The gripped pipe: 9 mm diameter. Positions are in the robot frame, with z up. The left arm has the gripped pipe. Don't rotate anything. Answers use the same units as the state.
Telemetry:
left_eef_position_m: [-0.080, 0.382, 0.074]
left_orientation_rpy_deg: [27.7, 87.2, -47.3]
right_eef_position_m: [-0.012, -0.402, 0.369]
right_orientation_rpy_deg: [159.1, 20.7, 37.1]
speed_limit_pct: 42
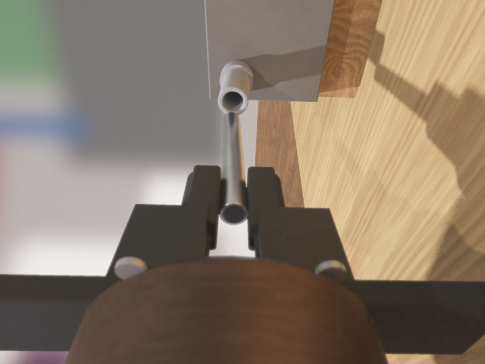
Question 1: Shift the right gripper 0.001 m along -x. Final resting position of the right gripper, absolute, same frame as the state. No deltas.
[-0.013, -0.402, 0.369]
